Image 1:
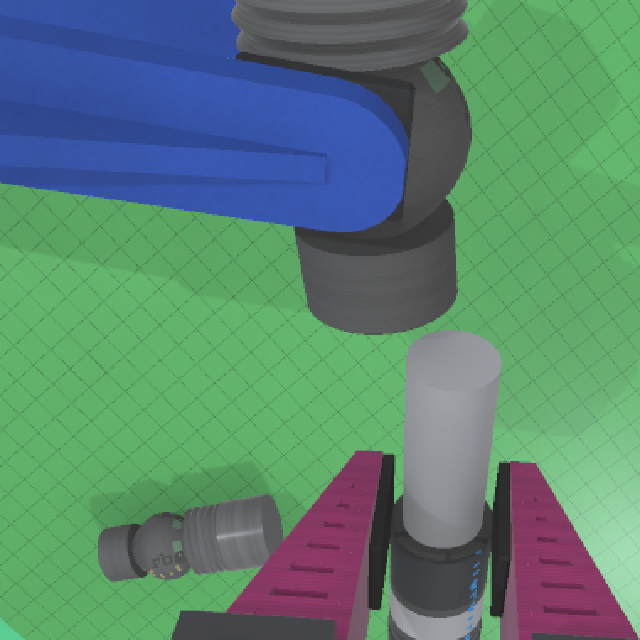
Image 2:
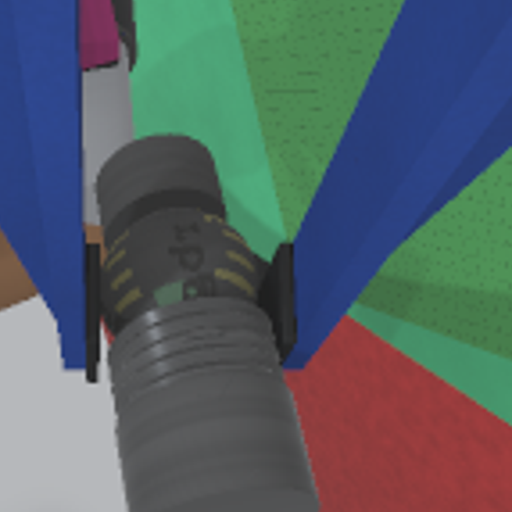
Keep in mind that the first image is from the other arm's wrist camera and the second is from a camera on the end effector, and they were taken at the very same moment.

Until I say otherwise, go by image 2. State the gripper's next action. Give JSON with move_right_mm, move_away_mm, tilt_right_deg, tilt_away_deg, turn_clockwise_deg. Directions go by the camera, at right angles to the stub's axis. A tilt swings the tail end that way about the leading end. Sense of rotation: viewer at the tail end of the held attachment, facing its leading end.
{"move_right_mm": -9.2, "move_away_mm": 9.8, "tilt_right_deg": -5, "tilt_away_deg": 6, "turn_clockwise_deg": 0}

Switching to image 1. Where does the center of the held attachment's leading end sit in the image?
[382, 294]

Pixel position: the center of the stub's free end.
[454, 359]

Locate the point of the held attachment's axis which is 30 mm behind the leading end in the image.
[357, 65]

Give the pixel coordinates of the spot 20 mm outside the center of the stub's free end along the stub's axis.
[463, 228]

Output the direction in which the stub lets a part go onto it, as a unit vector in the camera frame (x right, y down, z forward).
[-0.09, 0.68, 0.73]

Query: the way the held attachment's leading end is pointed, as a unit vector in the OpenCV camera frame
[0.02, 0.74, 0.67]

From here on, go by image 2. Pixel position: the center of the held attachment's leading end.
[154, 180]

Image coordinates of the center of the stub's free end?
[104, 204]

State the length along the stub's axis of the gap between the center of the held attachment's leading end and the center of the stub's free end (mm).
3.5 mm

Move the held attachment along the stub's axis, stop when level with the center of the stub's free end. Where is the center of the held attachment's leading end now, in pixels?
[153, 163]

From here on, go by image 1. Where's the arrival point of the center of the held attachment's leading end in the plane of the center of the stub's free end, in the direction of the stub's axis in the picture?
[382, 315]

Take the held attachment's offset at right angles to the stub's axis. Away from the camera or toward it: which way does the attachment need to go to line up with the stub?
toward

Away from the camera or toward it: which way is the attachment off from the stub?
away

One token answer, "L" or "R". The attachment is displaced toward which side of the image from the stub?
L

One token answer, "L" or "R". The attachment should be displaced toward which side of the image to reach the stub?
R
